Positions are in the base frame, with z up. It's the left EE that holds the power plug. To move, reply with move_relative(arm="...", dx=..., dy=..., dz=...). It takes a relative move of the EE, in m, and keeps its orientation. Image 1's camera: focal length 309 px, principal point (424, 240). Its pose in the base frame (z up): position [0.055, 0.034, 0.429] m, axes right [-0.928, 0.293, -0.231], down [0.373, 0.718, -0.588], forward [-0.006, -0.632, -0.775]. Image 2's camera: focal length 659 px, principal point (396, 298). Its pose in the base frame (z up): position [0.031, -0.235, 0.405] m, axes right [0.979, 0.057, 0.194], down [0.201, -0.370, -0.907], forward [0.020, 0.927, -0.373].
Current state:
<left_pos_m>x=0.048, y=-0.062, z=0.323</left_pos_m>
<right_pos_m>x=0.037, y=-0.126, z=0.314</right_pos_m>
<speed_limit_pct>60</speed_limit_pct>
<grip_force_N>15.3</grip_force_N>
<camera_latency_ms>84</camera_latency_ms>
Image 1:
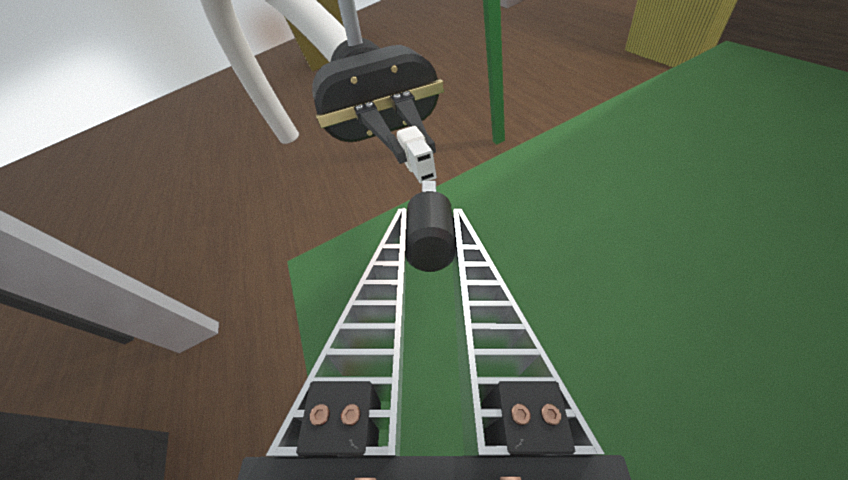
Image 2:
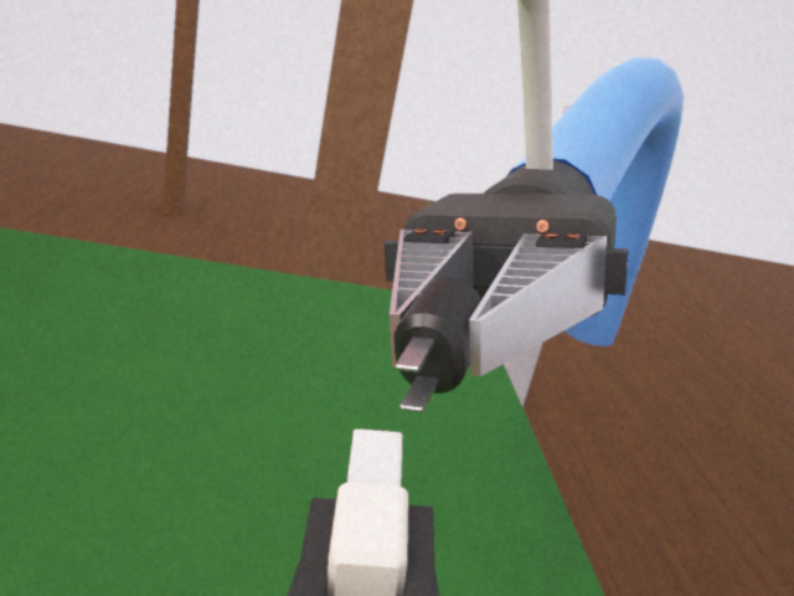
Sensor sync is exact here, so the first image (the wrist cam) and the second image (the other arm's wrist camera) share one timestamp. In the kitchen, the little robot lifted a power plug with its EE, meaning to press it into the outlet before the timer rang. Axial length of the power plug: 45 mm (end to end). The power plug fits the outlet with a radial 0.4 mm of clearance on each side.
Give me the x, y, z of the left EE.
x=0.048, y=-0.062, z=0.323
